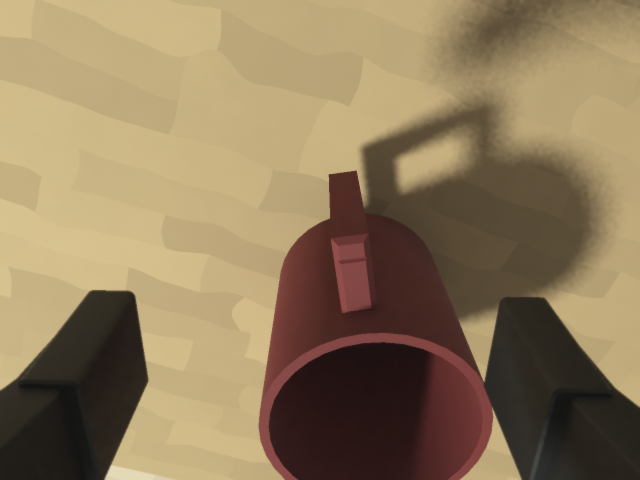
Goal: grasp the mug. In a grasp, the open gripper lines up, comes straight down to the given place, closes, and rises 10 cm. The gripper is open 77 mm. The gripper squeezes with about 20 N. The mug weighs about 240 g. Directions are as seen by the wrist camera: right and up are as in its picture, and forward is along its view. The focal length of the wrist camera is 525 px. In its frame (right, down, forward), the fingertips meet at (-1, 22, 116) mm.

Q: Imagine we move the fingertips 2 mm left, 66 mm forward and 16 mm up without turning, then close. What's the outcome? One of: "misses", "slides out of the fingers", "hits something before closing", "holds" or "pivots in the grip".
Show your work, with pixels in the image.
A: Open fingertips: (201, 255) and (422, 259)
Their height above the table: 71 mm
Way in: clear.
The fingers overlap it by 15 mm from their tips.
Width at the pads: 19 mm
Once gripped, the pads press on it head-on.
Weight: about 240 g
Center of mass: (362, 322), 49 mm horizontally from the middle of where it's gripped
The pads can hold that.
Answer: holds
